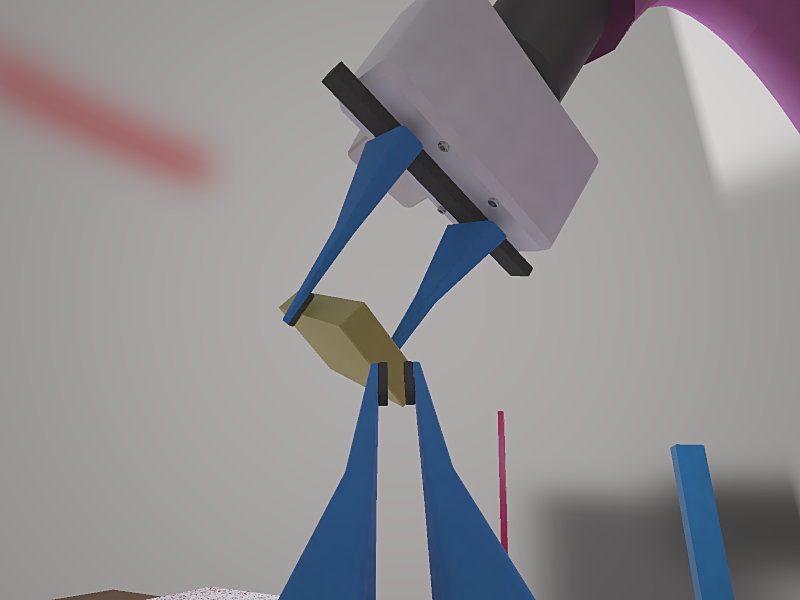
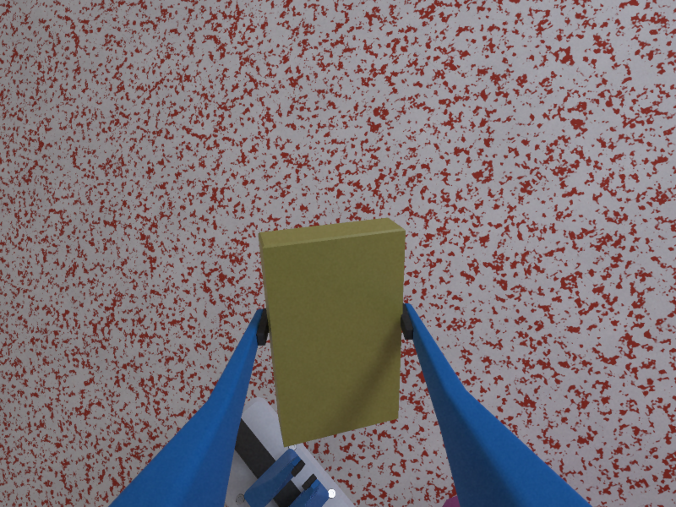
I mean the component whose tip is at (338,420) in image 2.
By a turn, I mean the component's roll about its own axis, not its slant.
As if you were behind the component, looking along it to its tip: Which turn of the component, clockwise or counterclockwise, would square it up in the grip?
clockwise

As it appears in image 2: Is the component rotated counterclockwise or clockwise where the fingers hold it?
counterclockwise

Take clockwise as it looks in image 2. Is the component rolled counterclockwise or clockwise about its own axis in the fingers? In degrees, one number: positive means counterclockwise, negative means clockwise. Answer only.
15
